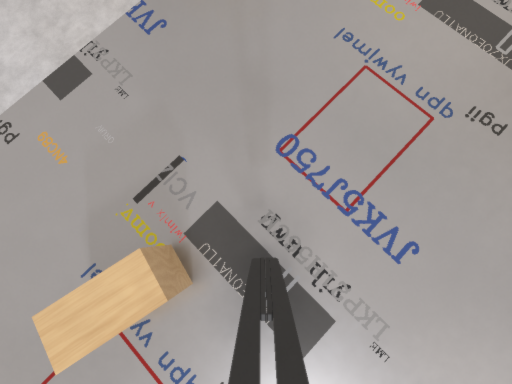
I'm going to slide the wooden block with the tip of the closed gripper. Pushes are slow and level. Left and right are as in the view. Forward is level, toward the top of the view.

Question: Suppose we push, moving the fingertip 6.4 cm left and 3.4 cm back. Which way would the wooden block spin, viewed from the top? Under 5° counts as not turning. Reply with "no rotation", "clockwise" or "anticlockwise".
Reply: no rotation

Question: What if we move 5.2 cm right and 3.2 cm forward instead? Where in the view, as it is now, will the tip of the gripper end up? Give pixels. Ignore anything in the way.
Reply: (362, 197)

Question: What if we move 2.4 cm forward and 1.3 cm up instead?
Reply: (264, 211)

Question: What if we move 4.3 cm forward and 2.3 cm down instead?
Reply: (264, 187)

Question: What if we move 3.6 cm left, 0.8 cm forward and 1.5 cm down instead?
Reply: (204, 243)
